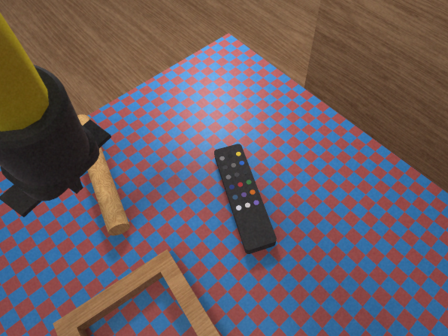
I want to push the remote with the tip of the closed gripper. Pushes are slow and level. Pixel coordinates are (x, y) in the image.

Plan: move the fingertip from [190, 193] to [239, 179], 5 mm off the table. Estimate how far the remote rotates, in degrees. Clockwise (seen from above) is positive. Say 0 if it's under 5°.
21
